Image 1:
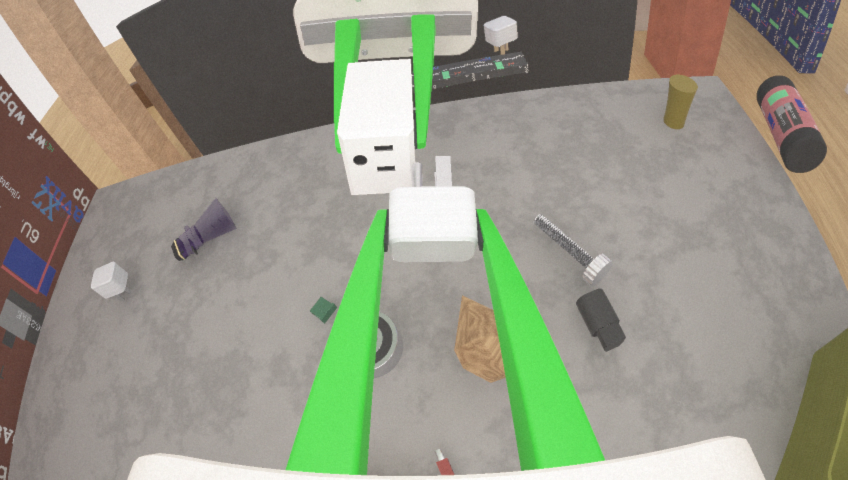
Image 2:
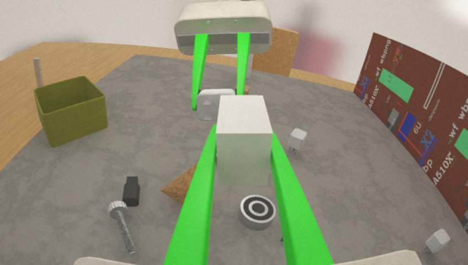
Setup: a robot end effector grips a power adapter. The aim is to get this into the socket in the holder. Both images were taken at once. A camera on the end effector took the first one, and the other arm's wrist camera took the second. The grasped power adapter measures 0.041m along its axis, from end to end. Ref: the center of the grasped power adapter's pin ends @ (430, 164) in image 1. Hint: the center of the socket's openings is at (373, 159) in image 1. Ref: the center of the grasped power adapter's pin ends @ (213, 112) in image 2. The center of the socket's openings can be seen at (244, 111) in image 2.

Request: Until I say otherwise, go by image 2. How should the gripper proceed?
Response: Swing the power adapter's tail end 2° left and 12° towards the camera, pivoting on its leading end. Move the power adapter 25 mm right and 3 mm towards the camera. Then guide it straight in.
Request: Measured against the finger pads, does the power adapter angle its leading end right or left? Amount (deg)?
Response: 0°
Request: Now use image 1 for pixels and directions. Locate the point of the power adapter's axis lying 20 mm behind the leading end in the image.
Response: (431, 204)
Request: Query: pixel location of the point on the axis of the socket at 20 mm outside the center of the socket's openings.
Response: (371, 193)
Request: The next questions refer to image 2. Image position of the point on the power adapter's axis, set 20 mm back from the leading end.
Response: (215, 106)
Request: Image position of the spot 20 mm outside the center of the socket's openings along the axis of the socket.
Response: (243, 101)
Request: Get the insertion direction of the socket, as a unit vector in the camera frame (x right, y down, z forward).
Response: [0.00, 0.52, -0.85]
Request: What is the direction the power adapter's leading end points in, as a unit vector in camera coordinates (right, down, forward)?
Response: [-0.03, 0.34, -0.94]
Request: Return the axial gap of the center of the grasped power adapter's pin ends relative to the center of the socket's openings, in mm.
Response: 3
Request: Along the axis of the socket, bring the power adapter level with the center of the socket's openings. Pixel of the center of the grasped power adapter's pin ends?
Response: (213, 114)
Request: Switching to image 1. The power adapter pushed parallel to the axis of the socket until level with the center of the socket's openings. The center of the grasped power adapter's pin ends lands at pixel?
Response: (430, 159)
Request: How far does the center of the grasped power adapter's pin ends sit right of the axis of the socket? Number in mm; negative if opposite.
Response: 25
